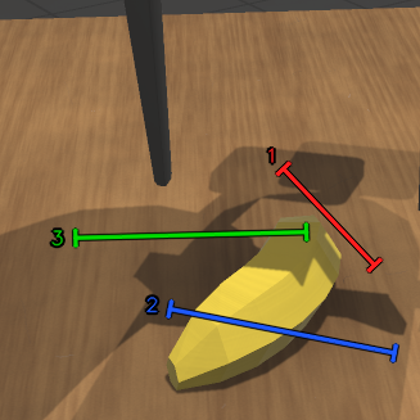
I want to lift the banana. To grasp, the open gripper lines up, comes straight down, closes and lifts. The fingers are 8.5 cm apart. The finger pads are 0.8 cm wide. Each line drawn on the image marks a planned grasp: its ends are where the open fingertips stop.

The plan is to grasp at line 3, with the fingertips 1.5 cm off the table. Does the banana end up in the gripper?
No
